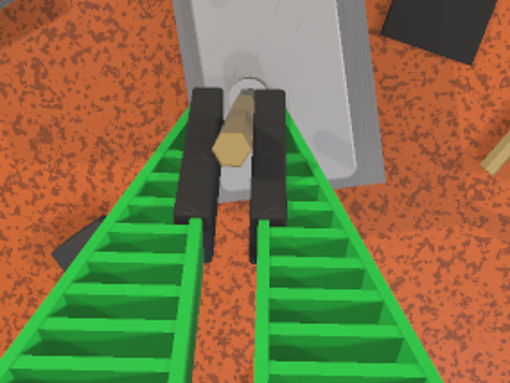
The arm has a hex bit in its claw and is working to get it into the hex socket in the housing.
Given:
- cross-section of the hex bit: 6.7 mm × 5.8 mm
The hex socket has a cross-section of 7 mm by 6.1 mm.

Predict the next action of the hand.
Swing the hex bit's tail end 4 degrees left, pivoting on its tip. Twist it 10 degrees counterclockwise, as seen from its tail end. Then guide it straight in.
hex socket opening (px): [248, 98]
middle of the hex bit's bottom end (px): [244, 105]
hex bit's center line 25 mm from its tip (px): [241, 117]
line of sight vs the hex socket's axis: 9 degrees
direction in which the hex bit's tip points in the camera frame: [-0.01, -0.13, 0.99]
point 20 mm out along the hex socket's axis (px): [242, 108]

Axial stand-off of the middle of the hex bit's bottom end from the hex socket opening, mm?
Unclear when looking along the axis: roughly 1 to 21 mm. A look from the side would help.
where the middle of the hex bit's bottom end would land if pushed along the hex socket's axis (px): [248, 98]
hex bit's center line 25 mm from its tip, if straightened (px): [234, 119]
